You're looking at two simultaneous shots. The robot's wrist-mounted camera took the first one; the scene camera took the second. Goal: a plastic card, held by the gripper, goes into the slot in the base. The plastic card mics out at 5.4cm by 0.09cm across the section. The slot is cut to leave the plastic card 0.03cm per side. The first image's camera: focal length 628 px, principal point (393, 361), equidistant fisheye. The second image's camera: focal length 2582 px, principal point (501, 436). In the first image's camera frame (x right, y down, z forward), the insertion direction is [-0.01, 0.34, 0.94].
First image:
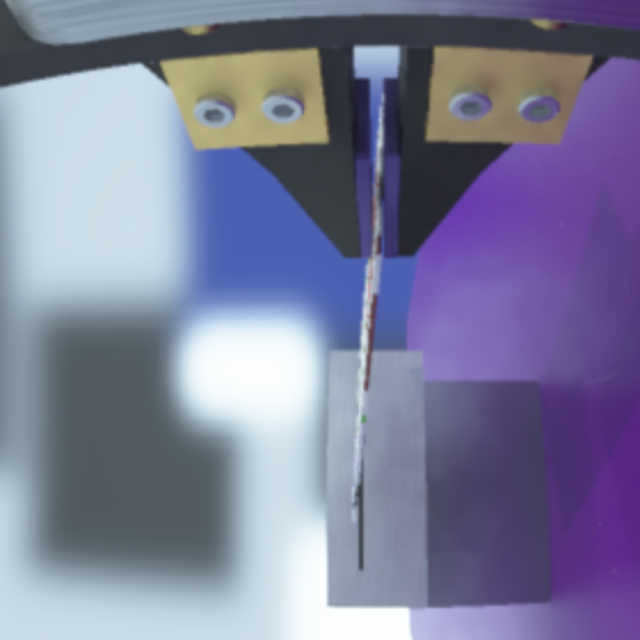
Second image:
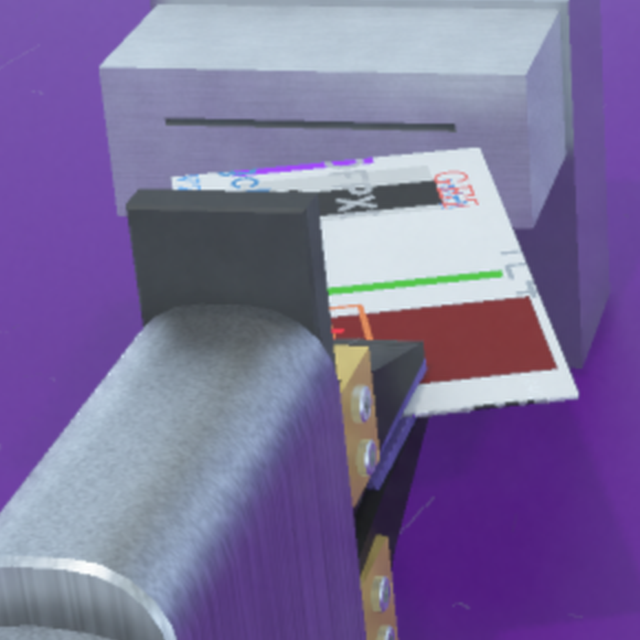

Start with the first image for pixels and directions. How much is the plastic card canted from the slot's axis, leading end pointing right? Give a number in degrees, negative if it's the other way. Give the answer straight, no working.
-4
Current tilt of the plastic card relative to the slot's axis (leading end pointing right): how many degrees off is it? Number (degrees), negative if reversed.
-4
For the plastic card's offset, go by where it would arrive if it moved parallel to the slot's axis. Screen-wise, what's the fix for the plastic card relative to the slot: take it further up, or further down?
Take it further down on the screen.
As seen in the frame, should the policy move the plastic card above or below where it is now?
Below
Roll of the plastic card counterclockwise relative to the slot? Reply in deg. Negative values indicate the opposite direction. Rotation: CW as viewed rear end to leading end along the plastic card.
-2
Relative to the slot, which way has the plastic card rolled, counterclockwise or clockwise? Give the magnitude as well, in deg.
clockwise, 2°
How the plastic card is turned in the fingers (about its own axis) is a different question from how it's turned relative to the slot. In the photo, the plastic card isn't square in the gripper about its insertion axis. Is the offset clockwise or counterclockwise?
Clockwise
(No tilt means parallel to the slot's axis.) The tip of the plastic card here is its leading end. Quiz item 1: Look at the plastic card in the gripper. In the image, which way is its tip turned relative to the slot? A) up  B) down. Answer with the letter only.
B
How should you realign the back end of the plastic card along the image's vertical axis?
Tilt it down
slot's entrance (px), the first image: (361, 478)
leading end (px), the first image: (357, 436)
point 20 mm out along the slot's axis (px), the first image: (358, 466)
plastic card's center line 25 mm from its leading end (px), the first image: (362, 378)
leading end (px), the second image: (326, 164)
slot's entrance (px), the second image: (309, 124)
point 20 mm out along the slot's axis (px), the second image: (280, 166)
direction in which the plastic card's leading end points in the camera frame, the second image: [-0.18, -0.52, 0.84]
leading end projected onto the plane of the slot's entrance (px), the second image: (353, 123)
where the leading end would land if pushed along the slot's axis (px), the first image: (360, 451)
